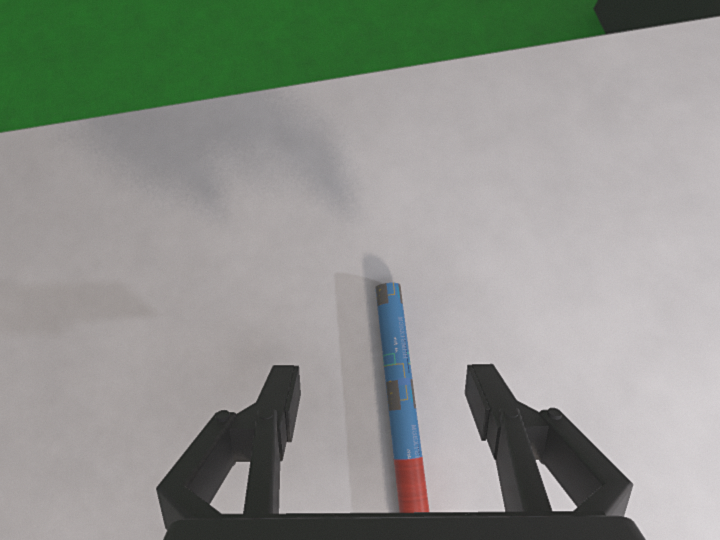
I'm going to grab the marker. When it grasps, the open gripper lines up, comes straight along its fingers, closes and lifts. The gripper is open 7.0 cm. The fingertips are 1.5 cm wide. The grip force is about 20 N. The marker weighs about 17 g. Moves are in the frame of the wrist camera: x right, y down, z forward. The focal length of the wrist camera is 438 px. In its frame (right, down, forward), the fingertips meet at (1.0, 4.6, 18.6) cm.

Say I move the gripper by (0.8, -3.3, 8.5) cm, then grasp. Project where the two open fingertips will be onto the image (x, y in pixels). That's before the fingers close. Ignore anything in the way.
(332, 291) and (445, 290)

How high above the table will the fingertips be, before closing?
1.3 cm

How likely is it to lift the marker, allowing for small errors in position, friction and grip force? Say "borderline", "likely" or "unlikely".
likely

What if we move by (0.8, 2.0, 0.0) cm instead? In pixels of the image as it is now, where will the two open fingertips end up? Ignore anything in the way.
(319, 426) and (484, 425)

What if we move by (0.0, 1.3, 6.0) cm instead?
(314, 375) and (439, 374)

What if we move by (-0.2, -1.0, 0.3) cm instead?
(297, 355) and (460, 353)

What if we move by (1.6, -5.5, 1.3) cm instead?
(338, 251) and (493, 250)

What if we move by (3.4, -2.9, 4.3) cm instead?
(377, 304) and (511, 303)
